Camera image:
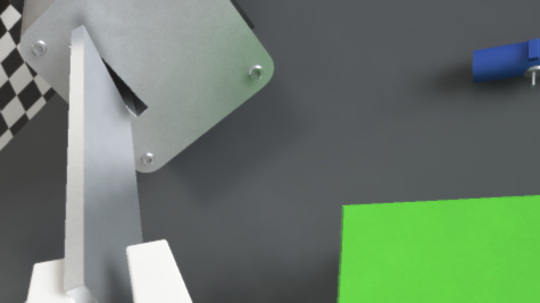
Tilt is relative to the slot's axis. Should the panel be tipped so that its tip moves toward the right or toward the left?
Its tip should move toward the left.
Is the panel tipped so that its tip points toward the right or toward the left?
Its tip points toward the right.
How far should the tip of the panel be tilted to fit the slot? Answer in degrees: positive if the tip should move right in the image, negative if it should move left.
-3°
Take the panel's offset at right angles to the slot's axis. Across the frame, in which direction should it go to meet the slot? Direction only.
right
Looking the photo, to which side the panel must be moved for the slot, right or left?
Right
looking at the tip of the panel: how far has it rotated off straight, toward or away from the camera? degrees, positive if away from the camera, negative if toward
-4°
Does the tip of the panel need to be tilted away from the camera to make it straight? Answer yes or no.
yes
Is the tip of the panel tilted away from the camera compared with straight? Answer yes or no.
no
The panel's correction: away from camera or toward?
Away from the camera.
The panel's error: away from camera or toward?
Toward the camera.
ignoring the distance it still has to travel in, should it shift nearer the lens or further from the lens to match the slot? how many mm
further from the lens, 3.6 mm
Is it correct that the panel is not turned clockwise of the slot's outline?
No
